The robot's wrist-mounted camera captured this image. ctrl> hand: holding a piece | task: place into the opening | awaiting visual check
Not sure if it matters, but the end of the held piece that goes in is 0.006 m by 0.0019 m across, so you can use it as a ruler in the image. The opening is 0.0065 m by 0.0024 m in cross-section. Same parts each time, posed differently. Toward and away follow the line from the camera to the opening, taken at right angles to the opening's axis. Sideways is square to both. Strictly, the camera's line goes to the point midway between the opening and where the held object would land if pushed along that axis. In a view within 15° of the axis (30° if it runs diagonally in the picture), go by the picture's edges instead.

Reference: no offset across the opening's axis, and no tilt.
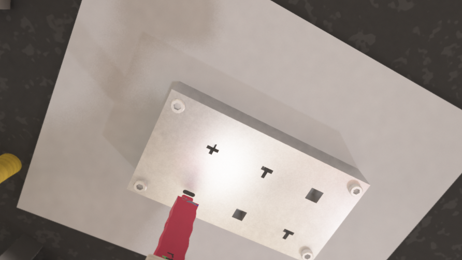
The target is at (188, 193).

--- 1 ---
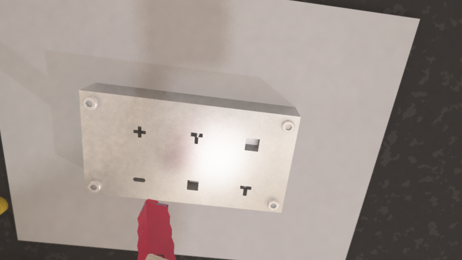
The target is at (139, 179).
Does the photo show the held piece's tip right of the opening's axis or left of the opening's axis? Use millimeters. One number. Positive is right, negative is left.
10.9

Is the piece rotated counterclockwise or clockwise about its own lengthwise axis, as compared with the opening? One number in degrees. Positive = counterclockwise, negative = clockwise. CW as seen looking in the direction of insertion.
-20

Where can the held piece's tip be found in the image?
(152, 201)

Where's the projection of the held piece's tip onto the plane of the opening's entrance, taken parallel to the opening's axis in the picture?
(161, 182)

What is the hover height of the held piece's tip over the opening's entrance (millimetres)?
16.0 mm

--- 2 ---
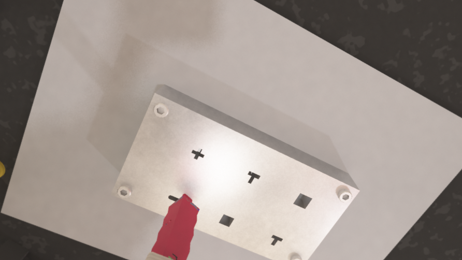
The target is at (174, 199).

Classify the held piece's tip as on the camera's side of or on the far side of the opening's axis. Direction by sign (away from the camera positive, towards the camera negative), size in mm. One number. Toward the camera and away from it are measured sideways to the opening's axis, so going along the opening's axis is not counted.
-3.0

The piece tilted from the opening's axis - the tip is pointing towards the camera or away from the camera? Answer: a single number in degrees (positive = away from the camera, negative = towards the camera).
0

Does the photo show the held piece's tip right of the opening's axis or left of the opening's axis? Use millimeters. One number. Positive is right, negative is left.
5.8

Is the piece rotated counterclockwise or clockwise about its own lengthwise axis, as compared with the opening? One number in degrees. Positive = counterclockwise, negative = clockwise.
-21

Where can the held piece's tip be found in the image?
(187, 197)

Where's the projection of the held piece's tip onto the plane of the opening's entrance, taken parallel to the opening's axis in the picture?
(187, 197)

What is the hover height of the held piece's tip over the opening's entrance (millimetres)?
0.2 mm
